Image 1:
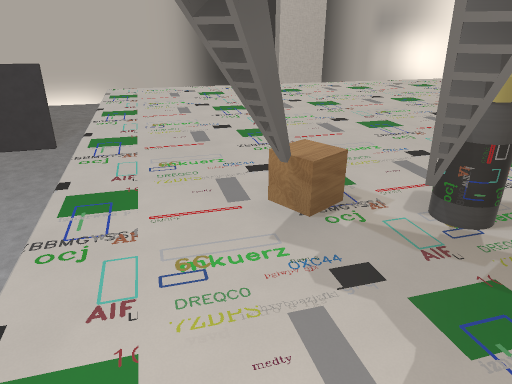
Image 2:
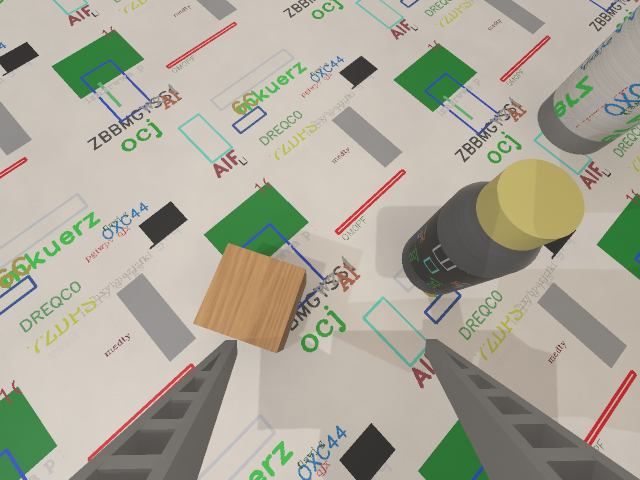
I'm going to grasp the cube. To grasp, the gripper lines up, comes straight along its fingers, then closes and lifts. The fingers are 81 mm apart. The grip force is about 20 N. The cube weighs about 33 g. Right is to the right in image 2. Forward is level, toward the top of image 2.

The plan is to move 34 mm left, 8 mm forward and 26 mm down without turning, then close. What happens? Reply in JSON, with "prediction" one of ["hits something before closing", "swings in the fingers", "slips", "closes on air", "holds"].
{"prediction": "holds"}

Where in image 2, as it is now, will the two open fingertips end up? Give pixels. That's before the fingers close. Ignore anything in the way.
(181, 328) and (340, 328)

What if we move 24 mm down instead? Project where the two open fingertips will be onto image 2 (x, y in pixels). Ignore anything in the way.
(247, 345) and (408, 344)

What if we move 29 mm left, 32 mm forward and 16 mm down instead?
(189, 278) and (351, 278)
